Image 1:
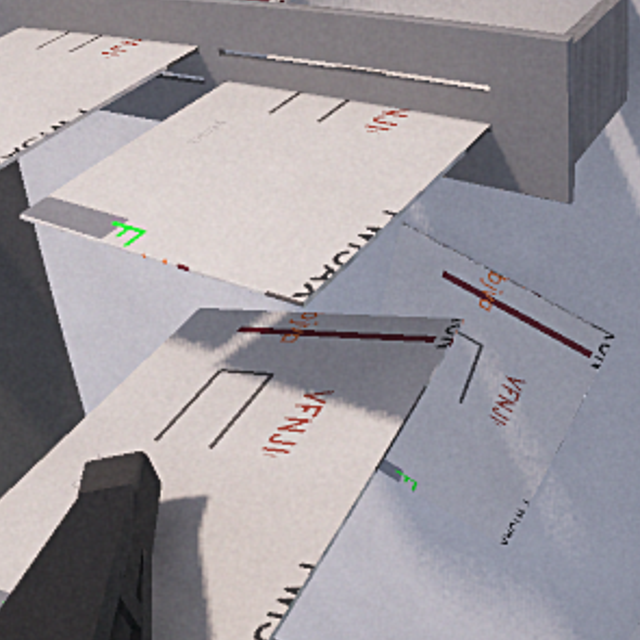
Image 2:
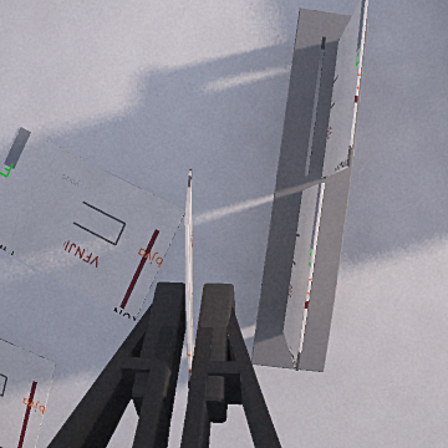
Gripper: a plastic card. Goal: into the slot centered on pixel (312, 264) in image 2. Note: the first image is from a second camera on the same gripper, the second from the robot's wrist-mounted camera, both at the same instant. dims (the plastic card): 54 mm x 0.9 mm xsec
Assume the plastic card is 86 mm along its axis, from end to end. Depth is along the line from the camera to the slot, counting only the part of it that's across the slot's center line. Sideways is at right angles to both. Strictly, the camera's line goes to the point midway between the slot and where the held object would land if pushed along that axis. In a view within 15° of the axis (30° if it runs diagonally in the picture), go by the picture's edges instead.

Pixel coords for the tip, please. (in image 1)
[324, 314]

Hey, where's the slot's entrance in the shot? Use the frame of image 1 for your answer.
[342, 68]

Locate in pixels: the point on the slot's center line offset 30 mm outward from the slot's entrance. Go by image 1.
[232, 144]

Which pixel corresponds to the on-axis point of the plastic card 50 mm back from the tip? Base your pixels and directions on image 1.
[187, 478]

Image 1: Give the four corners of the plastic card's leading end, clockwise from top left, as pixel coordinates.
[206, 307], [456, 317], [456, 322], [207, 311]

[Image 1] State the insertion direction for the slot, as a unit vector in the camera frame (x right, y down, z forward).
[0.58, -0.50, 0.64]

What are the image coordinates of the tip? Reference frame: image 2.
[190, 243]

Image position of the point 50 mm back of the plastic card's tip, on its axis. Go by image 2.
[189, 293]

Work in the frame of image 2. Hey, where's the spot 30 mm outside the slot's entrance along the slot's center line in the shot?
[322, 273]

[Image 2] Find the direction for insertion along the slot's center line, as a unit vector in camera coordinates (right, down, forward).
[-0.05, 0.11, 0.99]

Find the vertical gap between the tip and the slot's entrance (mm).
11.6 mm

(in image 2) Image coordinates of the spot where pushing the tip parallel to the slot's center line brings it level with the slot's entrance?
[193, 242]

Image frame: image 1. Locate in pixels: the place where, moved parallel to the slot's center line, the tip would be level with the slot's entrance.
[357, 282]

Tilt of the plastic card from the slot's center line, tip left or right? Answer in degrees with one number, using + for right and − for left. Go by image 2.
-5

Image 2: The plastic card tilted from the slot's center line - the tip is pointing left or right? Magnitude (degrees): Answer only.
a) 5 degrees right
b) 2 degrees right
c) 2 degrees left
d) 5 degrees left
d

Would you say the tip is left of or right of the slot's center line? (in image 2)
Left

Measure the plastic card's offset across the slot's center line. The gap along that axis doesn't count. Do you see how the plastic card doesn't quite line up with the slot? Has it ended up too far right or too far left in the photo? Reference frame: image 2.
It's ended up too far left.

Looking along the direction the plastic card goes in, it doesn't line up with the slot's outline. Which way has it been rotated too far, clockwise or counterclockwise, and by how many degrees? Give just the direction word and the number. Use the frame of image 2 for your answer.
counterclockwise 8

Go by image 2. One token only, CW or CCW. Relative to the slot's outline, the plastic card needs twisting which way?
CW

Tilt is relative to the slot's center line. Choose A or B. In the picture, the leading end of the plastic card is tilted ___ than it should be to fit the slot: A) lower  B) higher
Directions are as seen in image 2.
B

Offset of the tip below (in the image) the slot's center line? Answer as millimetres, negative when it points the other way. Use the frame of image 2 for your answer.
-8.3

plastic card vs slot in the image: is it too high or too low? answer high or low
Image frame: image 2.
high
